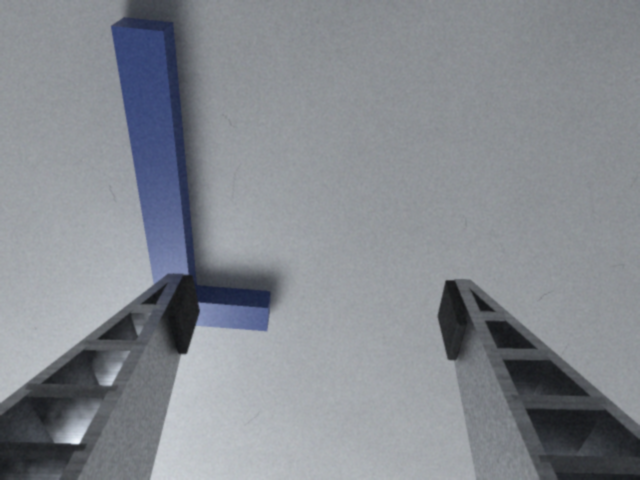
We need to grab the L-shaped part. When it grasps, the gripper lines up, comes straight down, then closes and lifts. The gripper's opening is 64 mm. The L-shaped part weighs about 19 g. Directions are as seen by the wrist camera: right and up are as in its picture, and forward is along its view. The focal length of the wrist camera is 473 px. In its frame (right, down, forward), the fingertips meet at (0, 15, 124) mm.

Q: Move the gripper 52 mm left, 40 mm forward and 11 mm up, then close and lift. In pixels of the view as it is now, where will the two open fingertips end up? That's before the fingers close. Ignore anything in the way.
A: (76, 247) and (259, 251)

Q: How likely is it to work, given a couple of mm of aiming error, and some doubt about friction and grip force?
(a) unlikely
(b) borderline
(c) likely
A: a

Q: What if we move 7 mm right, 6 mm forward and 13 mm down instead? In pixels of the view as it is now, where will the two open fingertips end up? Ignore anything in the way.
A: (227, 335) and (459, 340)

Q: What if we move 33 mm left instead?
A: (73, 292) and (316, 297)
